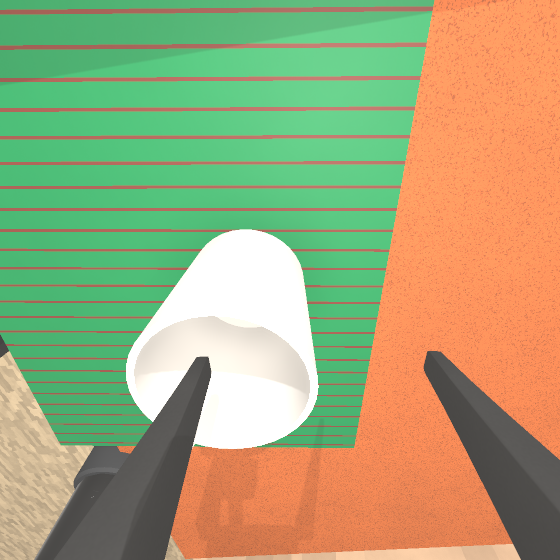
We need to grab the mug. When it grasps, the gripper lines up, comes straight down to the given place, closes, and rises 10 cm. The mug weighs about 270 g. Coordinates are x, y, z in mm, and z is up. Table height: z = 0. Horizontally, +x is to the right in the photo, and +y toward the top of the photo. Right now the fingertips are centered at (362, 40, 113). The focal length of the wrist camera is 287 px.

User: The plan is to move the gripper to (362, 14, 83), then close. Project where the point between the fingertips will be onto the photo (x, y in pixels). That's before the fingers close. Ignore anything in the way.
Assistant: (307, 360)

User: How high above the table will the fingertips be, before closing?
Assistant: 83 mm

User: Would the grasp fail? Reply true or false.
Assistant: false
